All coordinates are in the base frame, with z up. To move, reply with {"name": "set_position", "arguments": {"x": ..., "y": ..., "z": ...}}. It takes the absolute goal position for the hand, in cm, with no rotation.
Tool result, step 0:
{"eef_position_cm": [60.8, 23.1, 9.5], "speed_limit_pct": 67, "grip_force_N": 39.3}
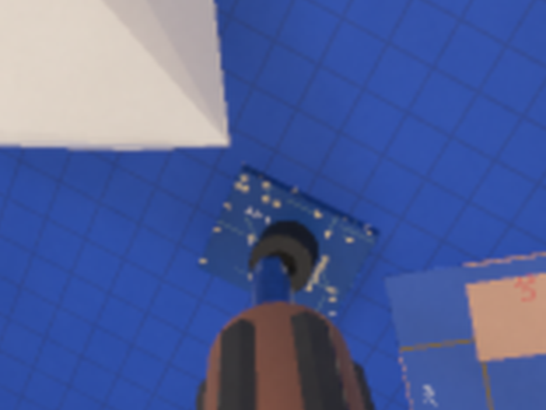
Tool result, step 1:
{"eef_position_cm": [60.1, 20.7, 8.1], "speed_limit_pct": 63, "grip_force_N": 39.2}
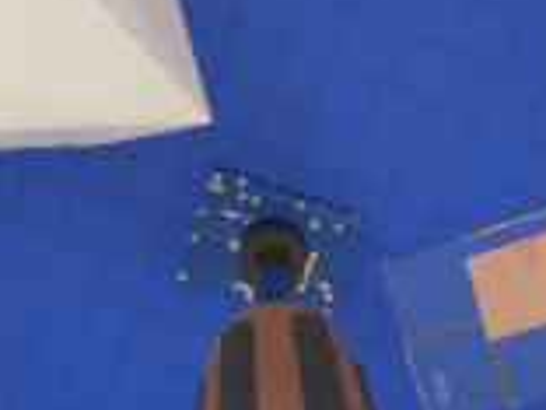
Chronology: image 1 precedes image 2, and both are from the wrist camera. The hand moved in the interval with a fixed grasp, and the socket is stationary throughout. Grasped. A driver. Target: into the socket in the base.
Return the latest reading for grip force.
39.2 N
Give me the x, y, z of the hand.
[60.1, 20.7, 8.1]
